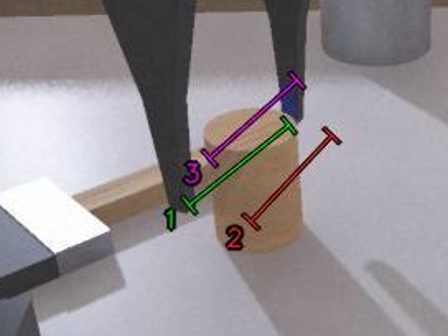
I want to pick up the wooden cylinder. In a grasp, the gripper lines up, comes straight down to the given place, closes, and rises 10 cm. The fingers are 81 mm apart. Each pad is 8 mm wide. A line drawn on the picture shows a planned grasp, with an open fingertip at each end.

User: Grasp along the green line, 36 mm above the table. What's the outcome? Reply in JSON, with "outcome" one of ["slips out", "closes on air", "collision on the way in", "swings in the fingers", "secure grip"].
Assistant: {"outcome": "secure grip"}
